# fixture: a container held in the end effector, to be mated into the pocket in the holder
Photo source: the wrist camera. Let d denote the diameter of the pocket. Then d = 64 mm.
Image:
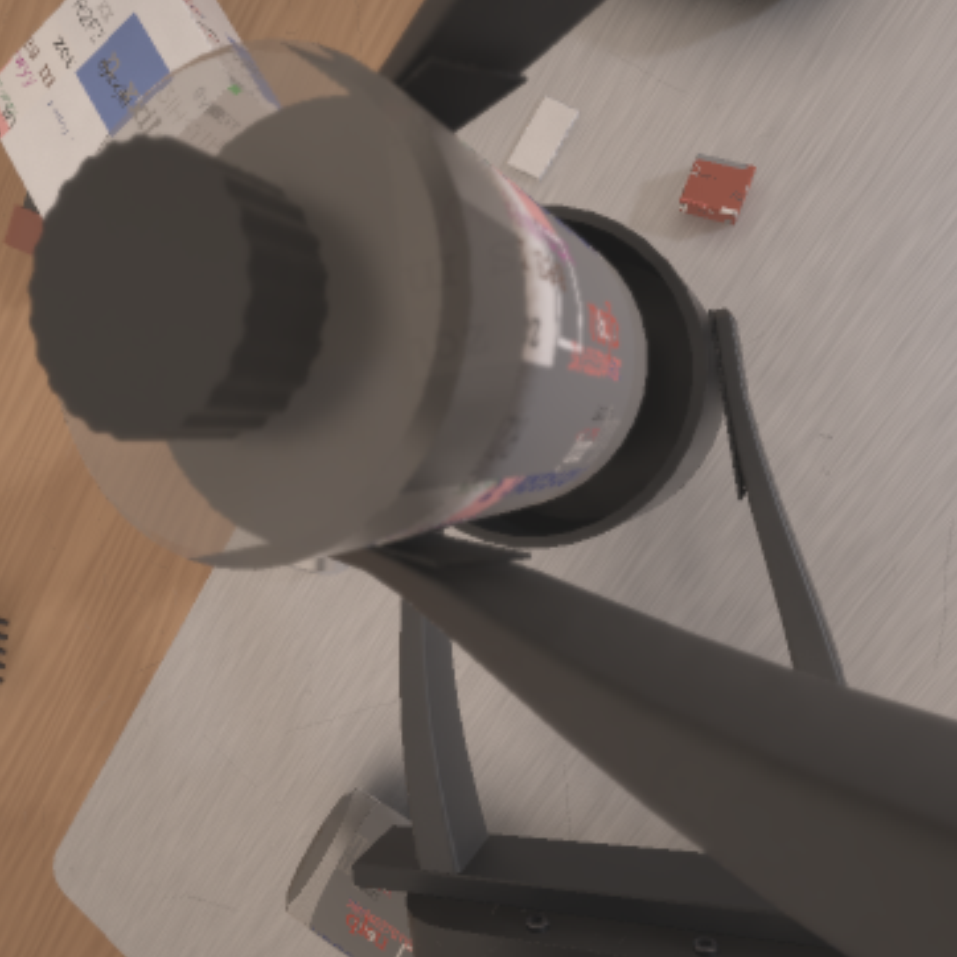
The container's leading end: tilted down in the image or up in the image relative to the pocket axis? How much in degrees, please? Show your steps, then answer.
Leading end at (504, 368)
50 mm back along its center line: (387, 343)
If it were straight, that would be at (390, 342)
The difference has a component of 2.2 px down in the image
At about 6.97 px/mm, that's 2.2 / 6.97 = 0.3 mm
Its back end leans asin(0.3 / 50) = 0° that way
=> 0°
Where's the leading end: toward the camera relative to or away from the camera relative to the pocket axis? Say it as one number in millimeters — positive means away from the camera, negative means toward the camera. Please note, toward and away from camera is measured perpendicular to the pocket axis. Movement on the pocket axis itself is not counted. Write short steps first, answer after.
Leading end at (504, 368), pocket at (522, 378)
Gap along the axis ≈ 3.1 mm
Pushed straight in, it lands at (509, 369)
Its miss has a component of 15.0 px away from the camera
Scale that way ≈ 4.74 px/mm
Offset = 15.0 / 4.74 = 3.2 mm
=> 3.2
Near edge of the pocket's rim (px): (686, 414)
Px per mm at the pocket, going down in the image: 5.0
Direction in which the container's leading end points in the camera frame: [0.49, -0.03, 0.87]
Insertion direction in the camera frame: [0.48, -0.02, 0.88]
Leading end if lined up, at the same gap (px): (518, 377)
